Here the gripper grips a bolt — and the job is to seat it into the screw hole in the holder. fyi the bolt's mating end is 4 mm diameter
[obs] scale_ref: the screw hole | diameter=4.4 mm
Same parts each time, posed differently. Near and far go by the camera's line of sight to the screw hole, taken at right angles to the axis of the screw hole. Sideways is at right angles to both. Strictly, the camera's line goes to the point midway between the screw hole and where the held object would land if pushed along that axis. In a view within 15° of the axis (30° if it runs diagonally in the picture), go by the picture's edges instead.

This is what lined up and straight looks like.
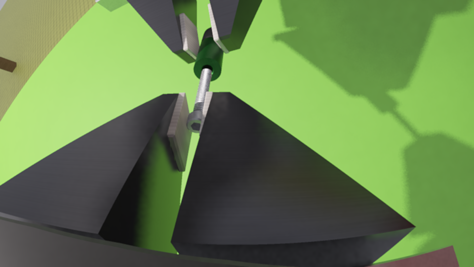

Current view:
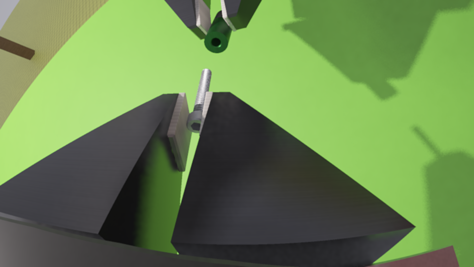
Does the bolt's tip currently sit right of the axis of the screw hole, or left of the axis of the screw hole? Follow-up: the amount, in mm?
right, 1 mm
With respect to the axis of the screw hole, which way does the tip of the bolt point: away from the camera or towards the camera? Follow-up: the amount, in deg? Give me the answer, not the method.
away, 2°
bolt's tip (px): [206, 72]
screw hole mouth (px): [216, 42]
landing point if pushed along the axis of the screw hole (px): [216, 46]
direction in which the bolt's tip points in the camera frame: [0.01, -0.70, 0.71]

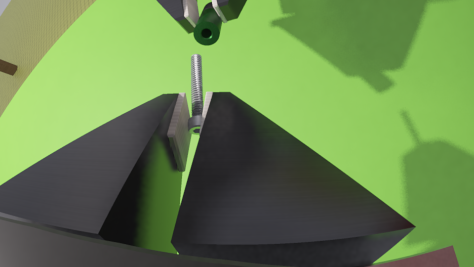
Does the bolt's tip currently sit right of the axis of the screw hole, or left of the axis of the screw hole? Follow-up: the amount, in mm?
left, 1 mm
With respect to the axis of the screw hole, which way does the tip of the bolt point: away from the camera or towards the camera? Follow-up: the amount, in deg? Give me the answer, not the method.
towards, 18°
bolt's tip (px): [196, 57]
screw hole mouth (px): [206, 33]
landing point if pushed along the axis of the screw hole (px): [202, 39]
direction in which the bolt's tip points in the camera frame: [-0.11, -0.89, 0.44]

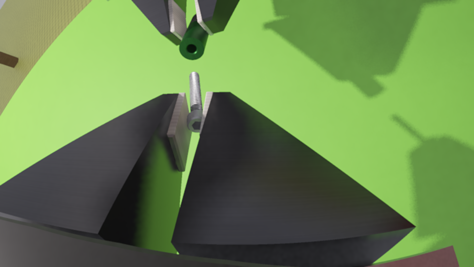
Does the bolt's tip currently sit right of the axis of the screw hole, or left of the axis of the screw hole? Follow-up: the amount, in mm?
right, 4 mm
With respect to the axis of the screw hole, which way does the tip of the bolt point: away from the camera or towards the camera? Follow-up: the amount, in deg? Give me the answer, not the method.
away, 7°
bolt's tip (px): [194, 76]
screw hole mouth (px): [191, 49]
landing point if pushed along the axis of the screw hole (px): [199, 56]
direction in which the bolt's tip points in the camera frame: [-0.17, -0.66, 0.74]

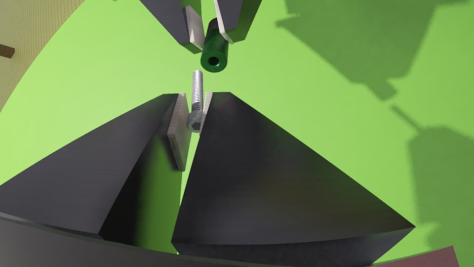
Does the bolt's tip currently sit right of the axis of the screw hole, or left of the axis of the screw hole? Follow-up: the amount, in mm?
left, 5 mm
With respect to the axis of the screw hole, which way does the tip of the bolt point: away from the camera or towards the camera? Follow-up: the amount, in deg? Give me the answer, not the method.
away, 7°
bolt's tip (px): [197, 74]
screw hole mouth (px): [213, 61]
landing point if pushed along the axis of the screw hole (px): [200, 63]
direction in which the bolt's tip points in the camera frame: [-0.12, -0.68, 0.72]

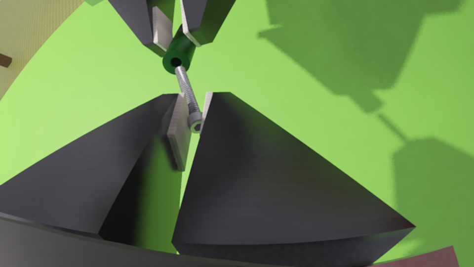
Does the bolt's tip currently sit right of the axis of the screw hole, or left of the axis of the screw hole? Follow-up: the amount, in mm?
right, 2 mm
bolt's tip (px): [179, 70]
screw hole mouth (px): [176, 63]
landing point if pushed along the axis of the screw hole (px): [181, 66]
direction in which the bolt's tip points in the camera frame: [-0.35, -0.73, 0.59]

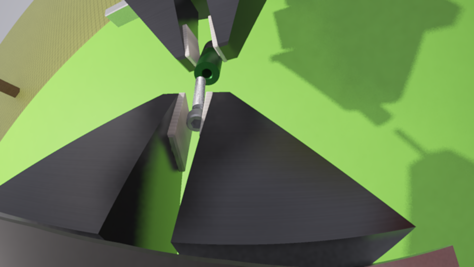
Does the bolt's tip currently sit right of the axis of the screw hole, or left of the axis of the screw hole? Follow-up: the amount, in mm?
left, 2 mm
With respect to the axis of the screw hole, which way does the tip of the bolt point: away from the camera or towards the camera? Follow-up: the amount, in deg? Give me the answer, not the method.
away, 3°
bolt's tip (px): [200, 80]
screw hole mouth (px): [206, 73]
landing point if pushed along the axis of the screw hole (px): [203, 71]
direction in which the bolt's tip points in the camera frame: [-0.09, -0.58, 0.81]

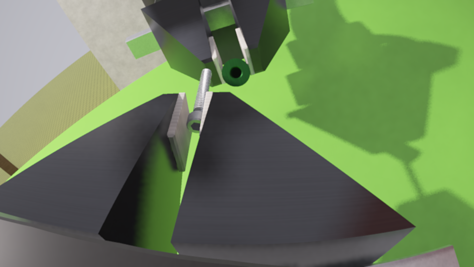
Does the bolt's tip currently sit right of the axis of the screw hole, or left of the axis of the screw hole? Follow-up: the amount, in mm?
left, 11 mm
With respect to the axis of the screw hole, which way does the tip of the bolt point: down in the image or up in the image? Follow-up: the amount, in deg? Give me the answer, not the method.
up, 33°
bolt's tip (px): [206, 72]
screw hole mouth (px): [235, 72]
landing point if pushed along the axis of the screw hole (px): [207, 72]
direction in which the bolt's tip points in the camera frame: [0.01, -0.70, 0.71]
